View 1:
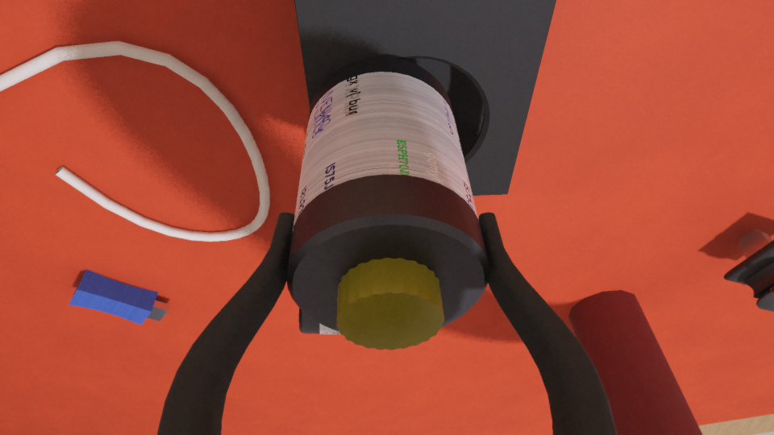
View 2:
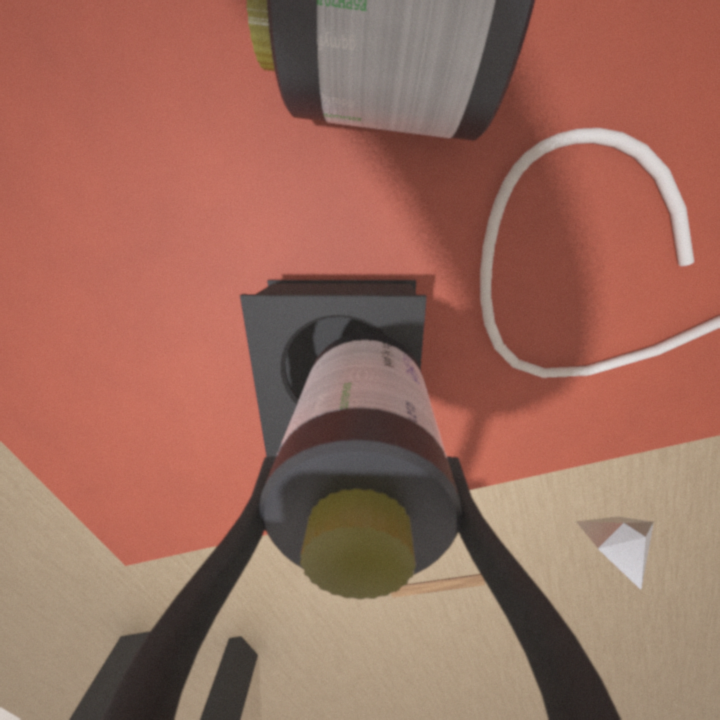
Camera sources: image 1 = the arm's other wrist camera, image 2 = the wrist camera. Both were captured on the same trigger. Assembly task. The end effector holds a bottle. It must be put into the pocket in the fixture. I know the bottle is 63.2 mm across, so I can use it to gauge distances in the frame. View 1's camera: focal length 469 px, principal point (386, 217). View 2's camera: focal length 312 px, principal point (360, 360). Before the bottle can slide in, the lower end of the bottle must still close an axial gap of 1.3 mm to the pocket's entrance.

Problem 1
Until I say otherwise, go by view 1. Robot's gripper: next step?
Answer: Shift the bottle 14 mm to the right and 6 mm further from the camera. Then push it straight in.
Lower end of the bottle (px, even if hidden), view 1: (380, 121)
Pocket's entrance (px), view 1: (412, 127)
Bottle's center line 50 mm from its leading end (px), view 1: (384, 199)
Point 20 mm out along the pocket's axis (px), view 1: (416, 155)
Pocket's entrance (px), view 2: (340, 374)
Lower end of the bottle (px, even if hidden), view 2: (365, 383)
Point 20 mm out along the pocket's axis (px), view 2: (336, 391)
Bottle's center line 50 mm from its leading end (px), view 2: (363, 440)
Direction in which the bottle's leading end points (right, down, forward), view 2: [0.04, -0.42, 0.91]
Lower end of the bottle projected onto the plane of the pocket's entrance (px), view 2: (366, 382)
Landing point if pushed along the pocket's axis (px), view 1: (380, 119)
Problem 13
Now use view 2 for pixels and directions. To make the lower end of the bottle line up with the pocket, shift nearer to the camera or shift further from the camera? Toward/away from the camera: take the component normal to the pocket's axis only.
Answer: Nearer
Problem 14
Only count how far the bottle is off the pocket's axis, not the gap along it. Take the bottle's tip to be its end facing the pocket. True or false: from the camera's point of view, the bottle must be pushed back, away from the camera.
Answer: False
